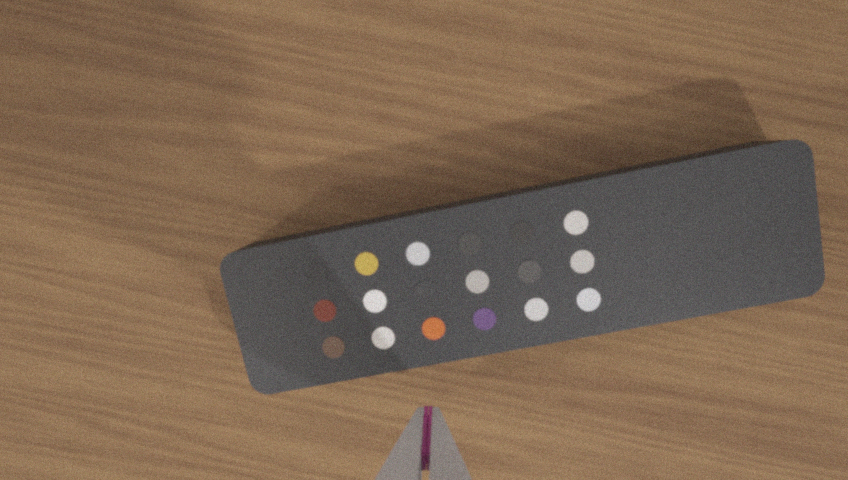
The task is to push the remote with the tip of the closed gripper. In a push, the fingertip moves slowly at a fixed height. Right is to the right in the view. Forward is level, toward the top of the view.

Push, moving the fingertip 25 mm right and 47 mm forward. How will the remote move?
It slides, and turns clockwise by about 10° (seen from above).

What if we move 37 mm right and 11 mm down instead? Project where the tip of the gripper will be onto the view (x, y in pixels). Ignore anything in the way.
(537, 399)

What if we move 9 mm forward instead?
(428, 386)

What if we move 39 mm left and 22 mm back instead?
(314, 470)

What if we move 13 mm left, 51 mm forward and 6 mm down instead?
(389, 256)
